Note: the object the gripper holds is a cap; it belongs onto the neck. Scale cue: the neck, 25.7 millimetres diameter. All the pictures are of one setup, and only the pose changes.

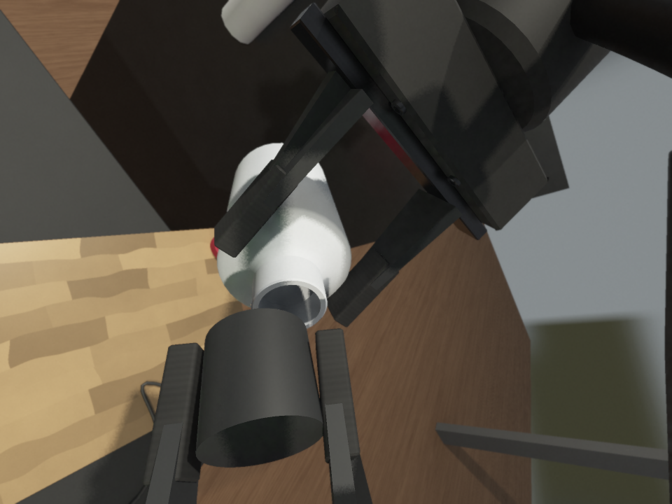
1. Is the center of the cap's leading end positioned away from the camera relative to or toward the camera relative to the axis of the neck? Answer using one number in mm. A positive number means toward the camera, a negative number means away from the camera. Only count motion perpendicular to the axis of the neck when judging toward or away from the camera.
-2.0
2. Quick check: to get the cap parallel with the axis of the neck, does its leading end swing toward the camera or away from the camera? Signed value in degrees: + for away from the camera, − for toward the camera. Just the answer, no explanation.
7
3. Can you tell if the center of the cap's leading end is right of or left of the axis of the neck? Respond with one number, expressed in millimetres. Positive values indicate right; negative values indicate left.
-10.4
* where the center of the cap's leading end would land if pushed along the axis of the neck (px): [258, 314]

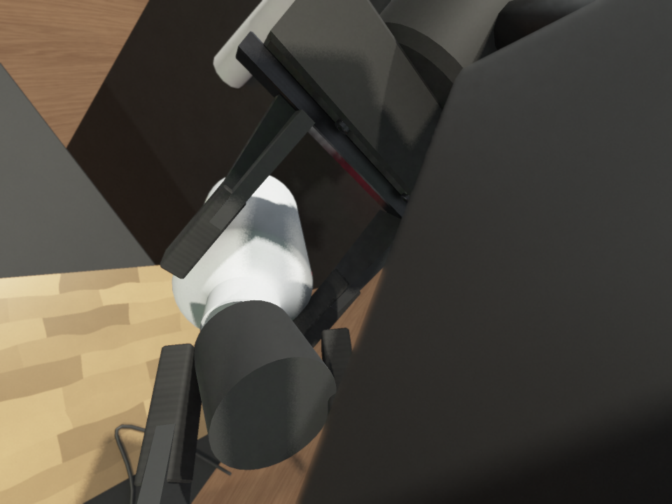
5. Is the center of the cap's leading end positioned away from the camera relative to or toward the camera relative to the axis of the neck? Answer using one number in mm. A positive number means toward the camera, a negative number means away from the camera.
0.5
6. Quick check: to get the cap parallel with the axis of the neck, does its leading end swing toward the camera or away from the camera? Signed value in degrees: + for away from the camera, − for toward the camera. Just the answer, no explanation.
-12
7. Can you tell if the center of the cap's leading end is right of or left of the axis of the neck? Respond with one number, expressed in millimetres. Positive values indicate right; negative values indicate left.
1.9
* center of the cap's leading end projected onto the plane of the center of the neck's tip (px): [247, 330]

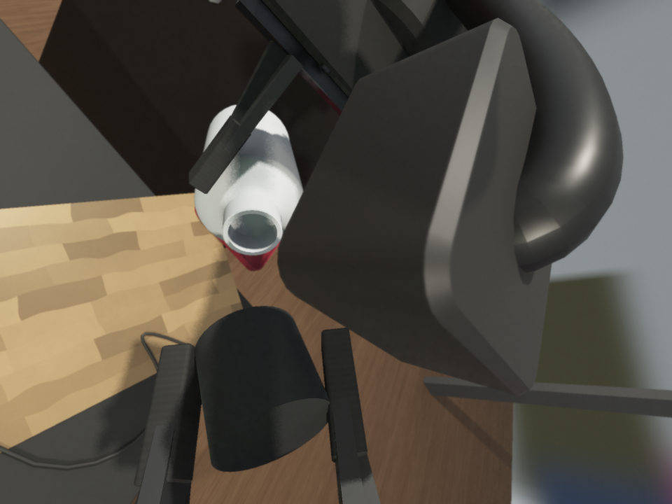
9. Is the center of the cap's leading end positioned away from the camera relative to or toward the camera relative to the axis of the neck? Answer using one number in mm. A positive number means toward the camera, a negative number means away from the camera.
0.4
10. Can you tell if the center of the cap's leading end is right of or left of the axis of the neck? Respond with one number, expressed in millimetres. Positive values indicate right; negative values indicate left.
-2.6
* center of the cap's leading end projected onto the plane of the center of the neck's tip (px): [246, 233]

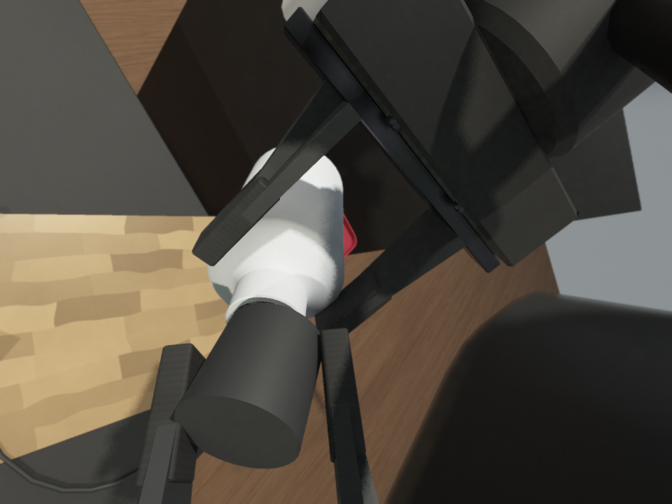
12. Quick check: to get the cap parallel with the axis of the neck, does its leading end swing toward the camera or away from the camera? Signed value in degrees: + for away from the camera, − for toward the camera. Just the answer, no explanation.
-2
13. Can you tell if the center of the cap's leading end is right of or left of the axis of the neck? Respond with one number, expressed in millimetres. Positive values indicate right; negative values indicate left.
4.4
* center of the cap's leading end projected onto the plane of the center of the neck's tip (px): [278, 324]

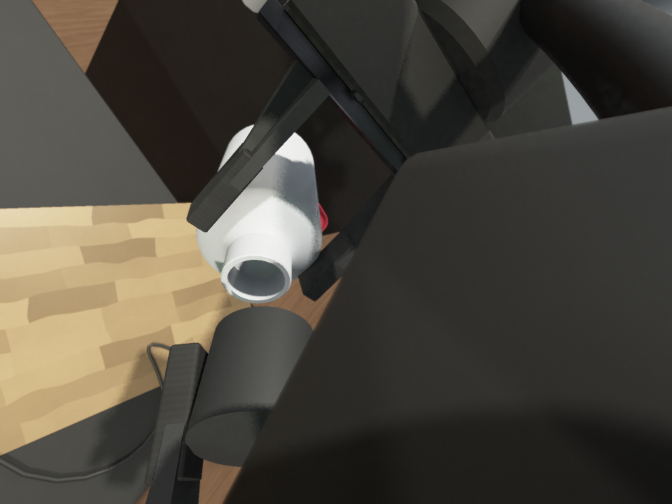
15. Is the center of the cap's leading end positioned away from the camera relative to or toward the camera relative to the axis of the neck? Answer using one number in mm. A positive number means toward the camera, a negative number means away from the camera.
1.1
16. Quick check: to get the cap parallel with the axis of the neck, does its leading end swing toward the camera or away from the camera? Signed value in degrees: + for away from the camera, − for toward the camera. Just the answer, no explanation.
-1
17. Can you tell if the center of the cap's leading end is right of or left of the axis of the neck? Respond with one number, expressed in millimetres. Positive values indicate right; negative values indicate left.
4.9
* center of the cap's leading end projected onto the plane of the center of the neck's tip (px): [270, 280]

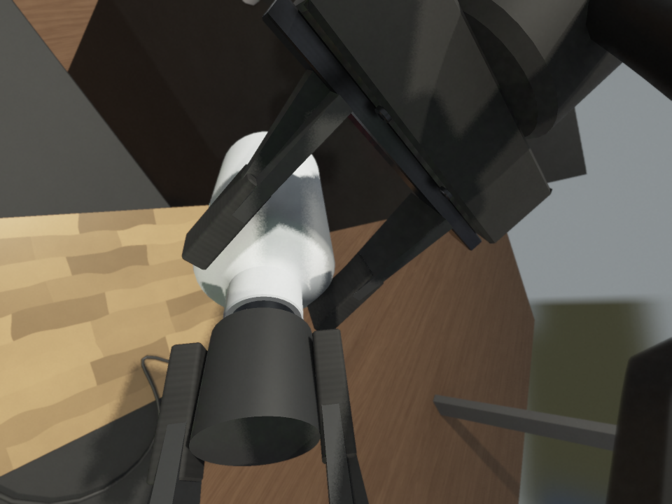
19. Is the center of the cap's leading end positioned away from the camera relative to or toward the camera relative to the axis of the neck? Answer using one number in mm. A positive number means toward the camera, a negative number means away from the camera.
0.0
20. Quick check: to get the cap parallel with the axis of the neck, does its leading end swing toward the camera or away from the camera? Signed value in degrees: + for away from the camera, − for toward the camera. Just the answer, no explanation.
0
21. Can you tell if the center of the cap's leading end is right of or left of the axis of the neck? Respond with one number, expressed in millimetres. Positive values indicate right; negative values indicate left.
0.0
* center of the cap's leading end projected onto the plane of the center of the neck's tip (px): [263, 321]

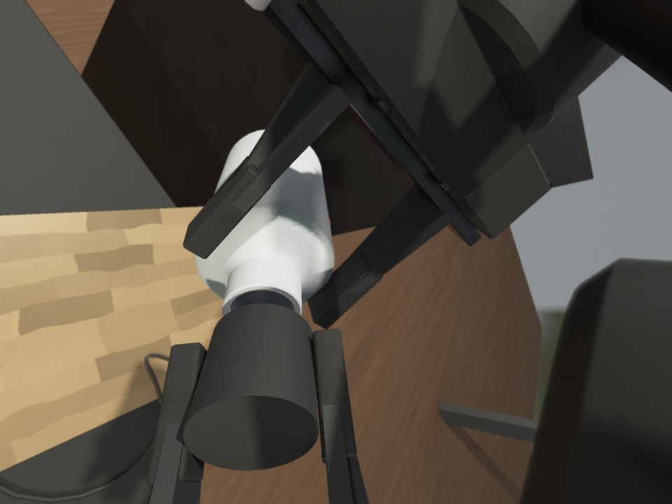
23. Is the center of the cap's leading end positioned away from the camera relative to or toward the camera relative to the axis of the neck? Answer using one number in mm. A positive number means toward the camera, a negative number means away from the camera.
-2.0
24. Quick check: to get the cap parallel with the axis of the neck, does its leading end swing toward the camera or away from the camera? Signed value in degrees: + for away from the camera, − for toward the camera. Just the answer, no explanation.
-8
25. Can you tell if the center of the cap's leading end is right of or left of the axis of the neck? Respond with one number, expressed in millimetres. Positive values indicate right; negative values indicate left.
1.1
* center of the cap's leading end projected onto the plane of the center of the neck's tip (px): [265, 316]

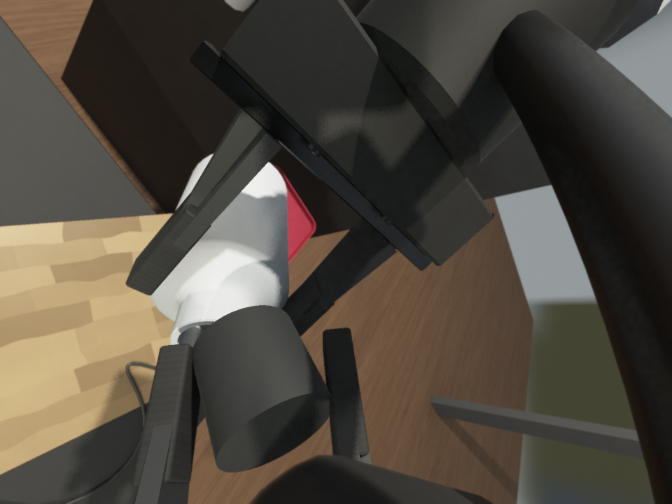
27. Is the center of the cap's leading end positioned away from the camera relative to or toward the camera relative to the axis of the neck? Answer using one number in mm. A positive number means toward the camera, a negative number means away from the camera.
11.9
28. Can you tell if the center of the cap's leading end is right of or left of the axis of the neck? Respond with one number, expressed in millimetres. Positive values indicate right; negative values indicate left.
10.2
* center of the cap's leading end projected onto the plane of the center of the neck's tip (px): [246, 324]
